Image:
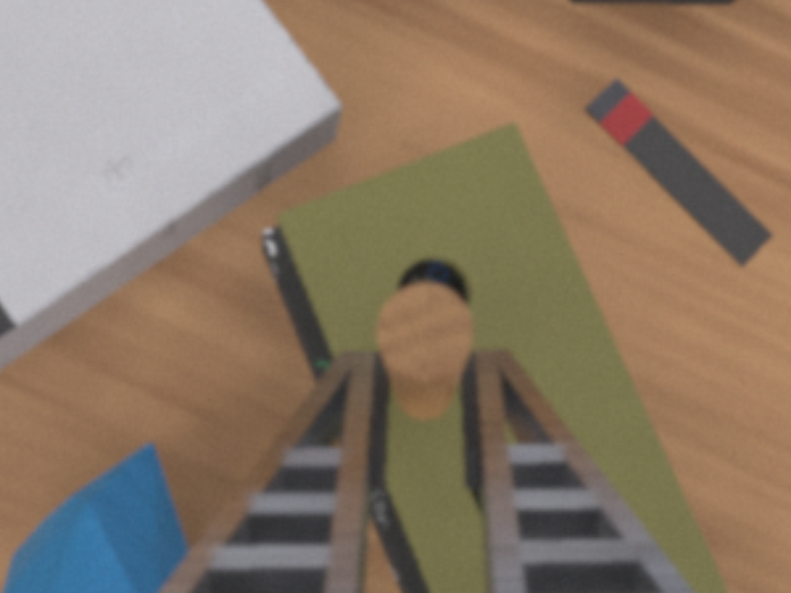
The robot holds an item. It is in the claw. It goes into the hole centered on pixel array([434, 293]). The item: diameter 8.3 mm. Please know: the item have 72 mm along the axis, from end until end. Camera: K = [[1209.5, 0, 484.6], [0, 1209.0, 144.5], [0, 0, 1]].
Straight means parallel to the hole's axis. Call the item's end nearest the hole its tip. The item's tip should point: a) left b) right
a
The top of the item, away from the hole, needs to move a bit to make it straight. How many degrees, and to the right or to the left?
7° to the right
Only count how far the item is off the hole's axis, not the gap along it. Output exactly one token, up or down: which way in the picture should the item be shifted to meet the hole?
up
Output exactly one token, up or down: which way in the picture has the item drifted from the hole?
down
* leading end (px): x=425, y=390
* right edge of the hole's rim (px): x=471, y=294
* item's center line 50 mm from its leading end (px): x=425, y=356
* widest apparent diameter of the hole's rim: 75 px
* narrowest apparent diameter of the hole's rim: 74 px
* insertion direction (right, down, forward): [-0.17, 0.26, 0.95]
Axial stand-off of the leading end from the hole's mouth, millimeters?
Can't tell exactly when looking along the axis: probably 0 to 10 mm. A side view would settle it.
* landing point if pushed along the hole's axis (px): x=424, y=390
